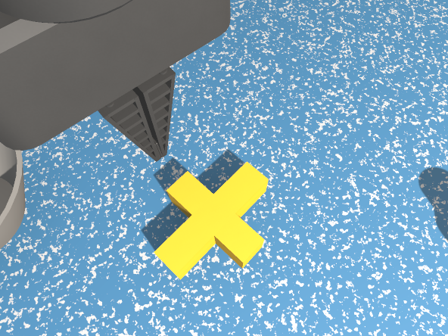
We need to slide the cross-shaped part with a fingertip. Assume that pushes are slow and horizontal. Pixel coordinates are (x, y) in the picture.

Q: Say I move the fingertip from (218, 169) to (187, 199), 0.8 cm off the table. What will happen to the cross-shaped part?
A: It slides, and turns counterclockwise by about 25° (seen from above).
